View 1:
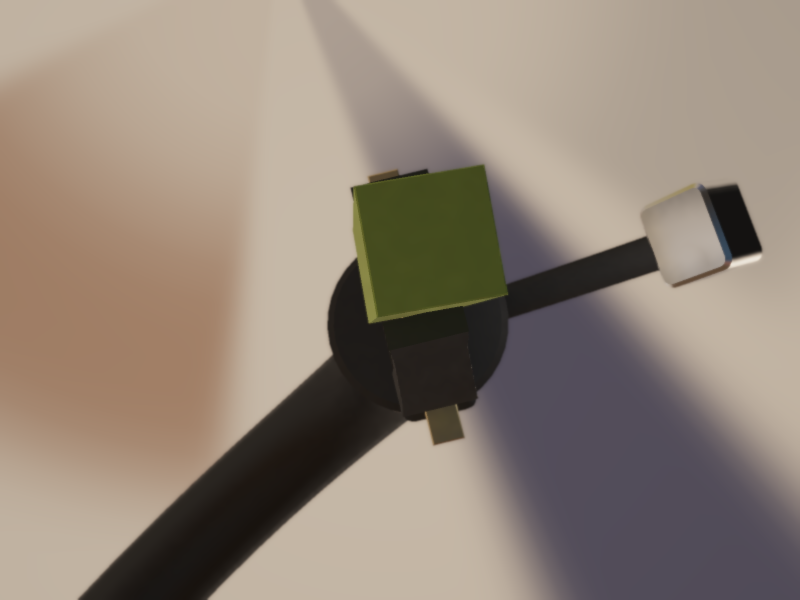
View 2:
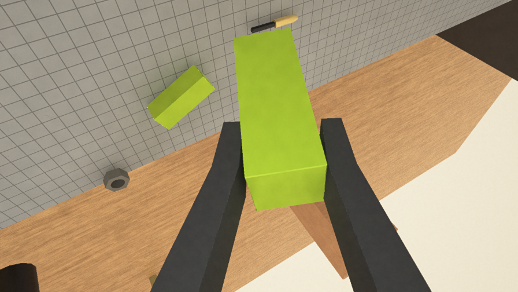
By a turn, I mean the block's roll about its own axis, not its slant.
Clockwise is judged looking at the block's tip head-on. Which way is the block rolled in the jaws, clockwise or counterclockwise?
Clockwise
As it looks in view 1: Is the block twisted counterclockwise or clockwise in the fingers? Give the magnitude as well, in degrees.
Clockwise, 3°
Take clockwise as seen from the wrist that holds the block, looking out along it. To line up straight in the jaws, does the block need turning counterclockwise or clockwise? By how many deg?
Clockwise, 3°
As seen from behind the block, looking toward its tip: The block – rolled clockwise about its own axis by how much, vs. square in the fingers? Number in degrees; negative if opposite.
-3
